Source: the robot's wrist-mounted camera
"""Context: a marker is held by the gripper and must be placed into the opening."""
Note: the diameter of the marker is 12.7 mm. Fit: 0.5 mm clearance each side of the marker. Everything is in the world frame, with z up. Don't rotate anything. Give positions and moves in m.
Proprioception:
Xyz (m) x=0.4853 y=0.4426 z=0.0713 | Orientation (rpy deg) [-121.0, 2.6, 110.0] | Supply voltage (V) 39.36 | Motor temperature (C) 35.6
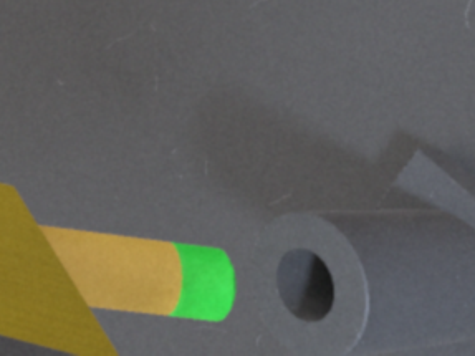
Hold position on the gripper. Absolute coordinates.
x=0.4853 y=0.4426 z=0.0713
